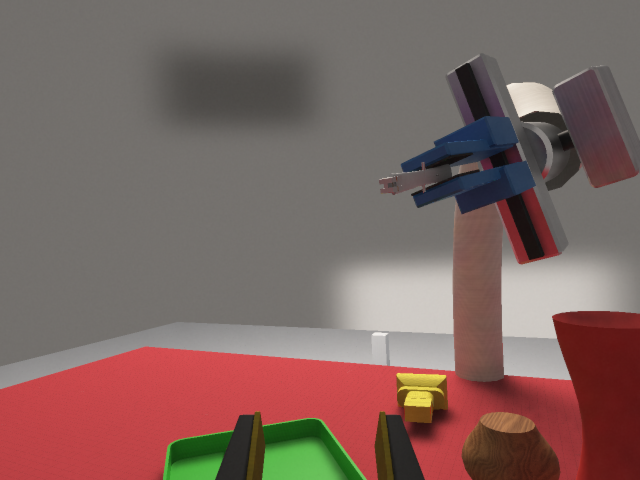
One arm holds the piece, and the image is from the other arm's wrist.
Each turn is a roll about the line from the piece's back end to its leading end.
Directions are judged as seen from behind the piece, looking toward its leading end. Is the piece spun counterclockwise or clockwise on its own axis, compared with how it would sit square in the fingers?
counterclockwise
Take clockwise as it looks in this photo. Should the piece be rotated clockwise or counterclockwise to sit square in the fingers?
counterclockwise
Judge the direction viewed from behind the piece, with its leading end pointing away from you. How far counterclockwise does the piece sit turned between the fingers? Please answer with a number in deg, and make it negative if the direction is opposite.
15
